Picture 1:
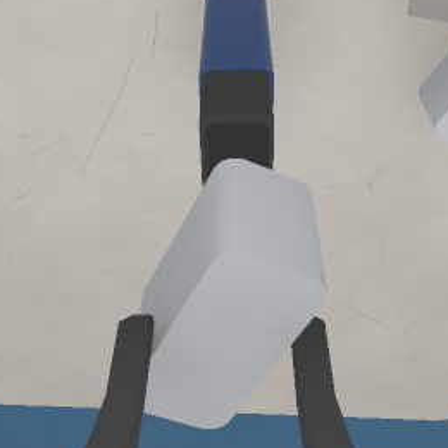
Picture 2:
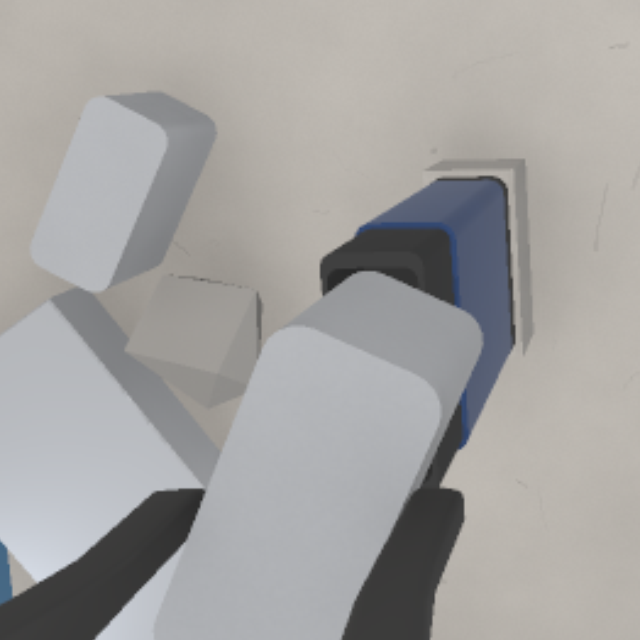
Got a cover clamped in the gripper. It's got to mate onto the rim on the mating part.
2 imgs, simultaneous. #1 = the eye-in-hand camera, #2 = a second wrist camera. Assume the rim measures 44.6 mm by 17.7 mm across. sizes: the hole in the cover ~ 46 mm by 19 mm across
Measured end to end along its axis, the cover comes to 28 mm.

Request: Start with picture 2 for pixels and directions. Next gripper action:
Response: Roll the cover 26° anticlockwise, as seen from its rear end. Shift the cover 3.5 mm to the left and 0.7 mm toward the top of the picture. Then slide it straight on.
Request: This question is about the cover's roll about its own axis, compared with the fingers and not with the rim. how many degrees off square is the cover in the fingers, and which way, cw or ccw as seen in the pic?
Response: 26° cw
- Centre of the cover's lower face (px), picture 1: (222, 249)
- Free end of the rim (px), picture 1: (237, 189)
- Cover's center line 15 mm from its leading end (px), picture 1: (221, 300)
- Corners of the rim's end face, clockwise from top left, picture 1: (198, 114), (274, 113), (271, 253), (205, 254)
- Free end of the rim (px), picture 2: (380, 378)
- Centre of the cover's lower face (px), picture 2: (361, 435)
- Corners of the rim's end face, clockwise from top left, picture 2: (318, 253), (422, 251), (440, 497), (341, 498)
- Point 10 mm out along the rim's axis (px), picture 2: (363, 399)
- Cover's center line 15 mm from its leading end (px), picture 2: (327, 480)
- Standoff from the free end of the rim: 22.6 mm
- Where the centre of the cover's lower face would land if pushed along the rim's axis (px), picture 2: (401, 382)
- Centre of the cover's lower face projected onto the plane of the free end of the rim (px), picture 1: (223, 186)
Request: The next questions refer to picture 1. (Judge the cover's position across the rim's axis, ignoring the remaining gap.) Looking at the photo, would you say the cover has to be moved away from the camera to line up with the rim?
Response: Yes
